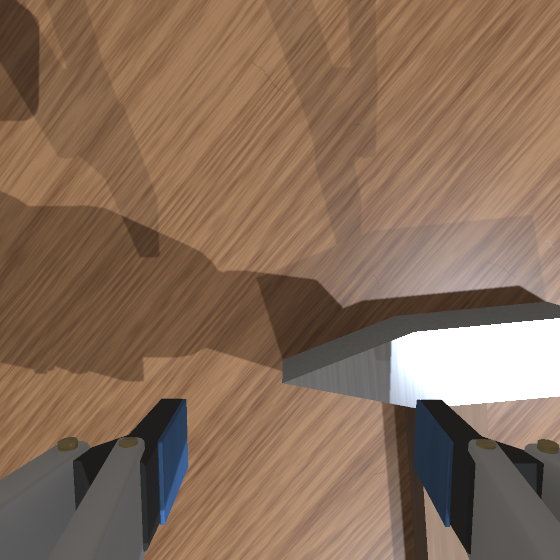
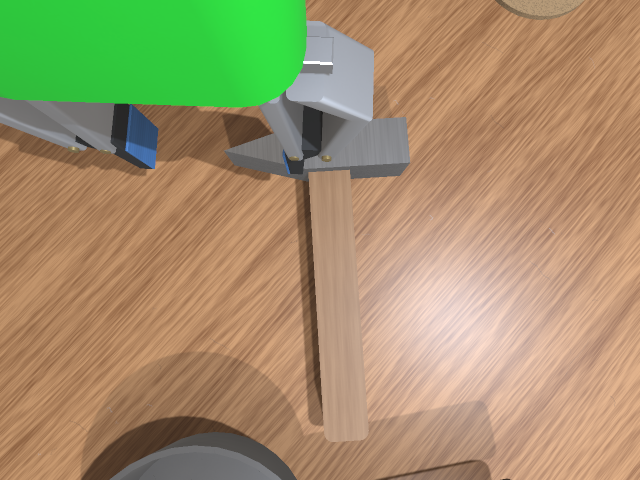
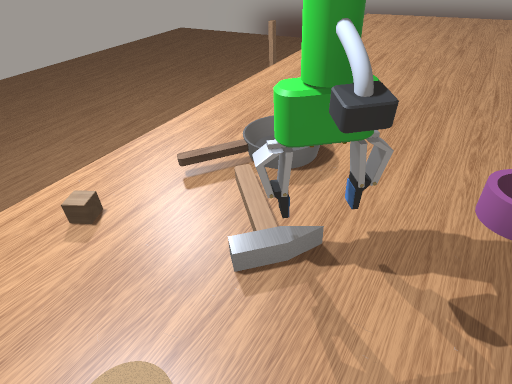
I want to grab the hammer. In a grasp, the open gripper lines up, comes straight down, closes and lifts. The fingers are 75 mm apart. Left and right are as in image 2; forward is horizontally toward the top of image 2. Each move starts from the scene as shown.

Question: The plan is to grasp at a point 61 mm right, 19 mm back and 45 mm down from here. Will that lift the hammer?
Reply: Yes.

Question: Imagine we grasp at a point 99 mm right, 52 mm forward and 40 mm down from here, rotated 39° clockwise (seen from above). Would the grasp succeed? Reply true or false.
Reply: false

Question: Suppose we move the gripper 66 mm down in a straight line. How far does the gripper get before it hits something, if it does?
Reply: About 25 mm
